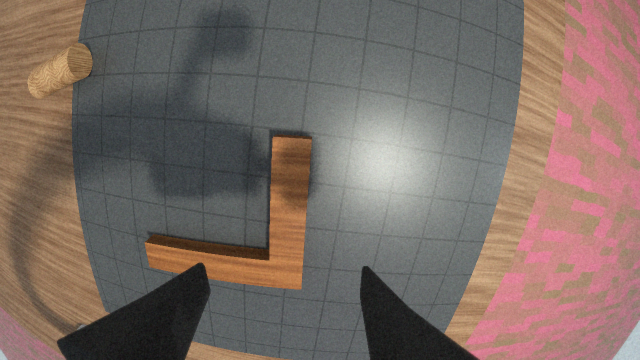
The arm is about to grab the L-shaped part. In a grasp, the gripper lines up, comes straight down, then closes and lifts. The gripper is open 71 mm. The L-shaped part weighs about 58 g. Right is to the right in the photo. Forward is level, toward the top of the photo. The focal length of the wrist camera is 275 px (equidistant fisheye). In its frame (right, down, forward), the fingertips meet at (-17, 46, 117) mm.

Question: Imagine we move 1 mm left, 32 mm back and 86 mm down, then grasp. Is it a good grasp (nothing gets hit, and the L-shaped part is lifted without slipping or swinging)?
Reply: No

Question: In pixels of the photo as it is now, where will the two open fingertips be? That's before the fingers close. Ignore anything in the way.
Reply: (250, 249) and (341, 250)

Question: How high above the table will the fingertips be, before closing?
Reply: 9 mm

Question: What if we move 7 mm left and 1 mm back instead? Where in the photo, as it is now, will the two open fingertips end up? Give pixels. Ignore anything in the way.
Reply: (194, 277) and (344, 283)

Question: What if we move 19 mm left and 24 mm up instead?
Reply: (151, 304) and (319, 320)
